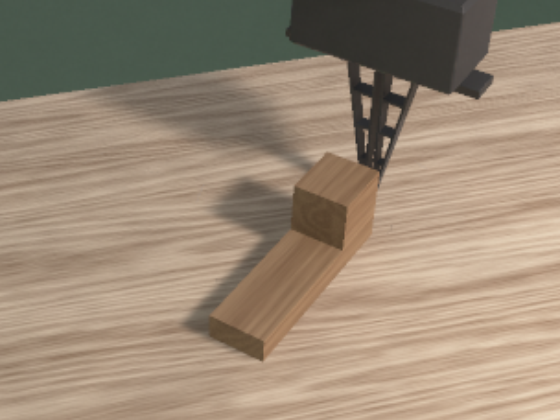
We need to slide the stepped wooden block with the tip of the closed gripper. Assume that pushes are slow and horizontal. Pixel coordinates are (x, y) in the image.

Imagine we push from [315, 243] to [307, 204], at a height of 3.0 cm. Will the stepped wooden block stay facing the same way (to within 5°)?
Yes.
